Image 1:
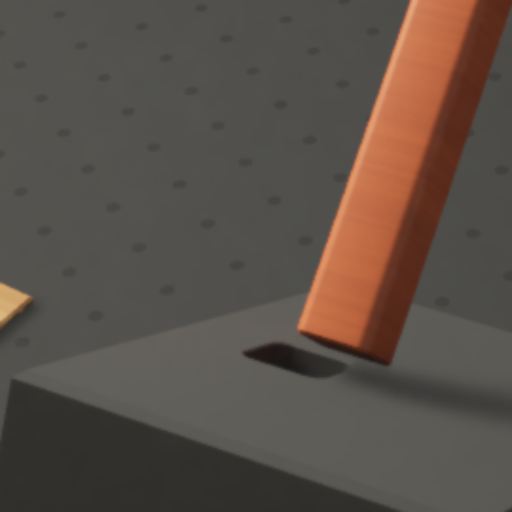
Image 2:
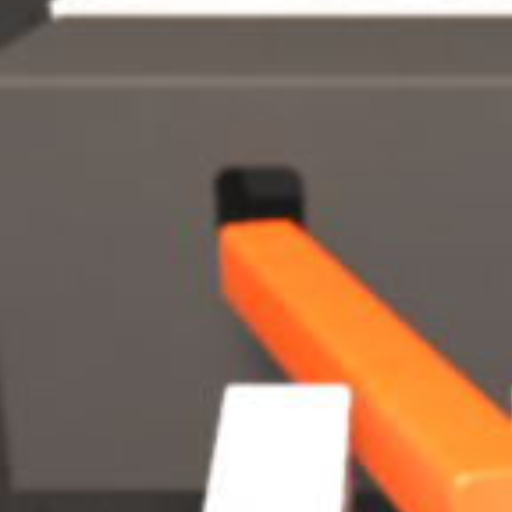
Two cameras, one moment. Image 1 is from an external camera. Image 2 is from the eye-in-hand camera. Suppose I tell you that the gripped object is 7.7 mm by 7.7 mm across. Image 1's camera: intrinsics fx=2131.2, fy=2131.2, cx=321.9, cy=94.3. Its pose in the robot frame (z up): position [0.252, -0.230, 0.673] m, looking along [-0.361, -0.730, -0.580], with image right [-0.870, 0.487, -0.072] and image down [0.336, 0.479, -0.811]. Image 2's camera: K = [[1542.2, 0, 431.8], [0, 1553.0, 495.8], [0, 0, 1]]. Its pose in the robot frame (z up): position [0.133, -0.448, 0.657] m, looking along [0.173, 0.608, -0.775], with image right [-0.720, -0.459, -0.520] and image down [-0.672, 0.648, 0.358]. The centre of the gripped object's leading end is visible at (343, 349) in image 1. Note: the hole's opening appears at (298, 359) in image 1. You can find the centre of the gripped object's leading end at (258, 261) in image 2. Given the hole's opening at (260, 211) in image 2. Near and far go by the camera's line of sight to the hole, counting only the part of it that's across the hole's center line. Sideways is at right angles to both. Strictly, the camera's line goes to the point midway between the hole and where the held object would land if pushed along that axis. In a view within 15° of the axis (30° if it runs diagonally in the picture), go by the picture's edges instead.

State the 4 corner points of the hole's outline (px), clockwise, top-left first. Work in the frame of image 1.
(237, 353), (279, 340), (359, 365), (318, 379)
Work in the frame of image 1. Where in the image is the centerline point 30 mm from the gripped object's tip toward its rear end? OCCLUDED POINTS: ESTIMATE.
(445, 51)
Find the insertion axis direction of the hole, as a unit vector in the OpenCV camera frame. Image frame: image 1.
[-0.18, 0.97, 0.13]
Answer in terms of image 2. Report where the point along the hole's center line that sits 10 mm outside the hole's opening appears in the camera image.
(249, 238)
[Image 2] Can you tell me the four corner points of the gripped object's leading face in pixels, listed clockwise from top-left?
(218, 226), (294, 219), (297, 294), (222, 302)
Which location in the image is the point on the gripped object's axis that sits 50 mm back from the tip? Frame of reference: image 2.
(434, 446)
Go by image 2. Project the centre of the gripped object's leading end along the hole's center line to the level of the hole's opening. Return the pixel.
(260, 254)
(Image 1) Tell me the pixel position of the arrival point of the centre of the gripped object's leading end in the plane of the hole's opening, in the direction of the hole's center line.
(339, 373)
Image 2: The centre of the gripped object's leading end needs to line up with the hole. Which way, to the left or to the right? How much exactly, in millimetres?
left, 1.5 mm
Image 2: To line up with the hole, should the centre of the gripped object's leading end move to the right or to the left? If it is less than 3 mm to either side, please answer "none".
none
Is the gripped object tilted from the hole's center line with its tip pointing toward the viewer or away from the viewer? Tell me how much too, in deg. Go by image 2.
away, 8 deg
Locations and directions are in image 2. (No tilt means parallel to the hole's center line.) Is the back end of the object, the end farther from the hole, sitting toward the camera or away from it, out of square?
Toward the camera
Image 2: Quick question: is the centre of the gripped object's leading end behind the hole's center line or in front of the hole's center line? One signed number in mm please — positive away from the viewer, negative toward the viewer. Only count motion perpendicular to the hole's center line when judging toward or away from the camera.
4.1
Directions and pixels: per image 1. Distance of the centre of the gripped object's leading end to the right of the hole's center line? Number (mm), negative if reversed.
3.9
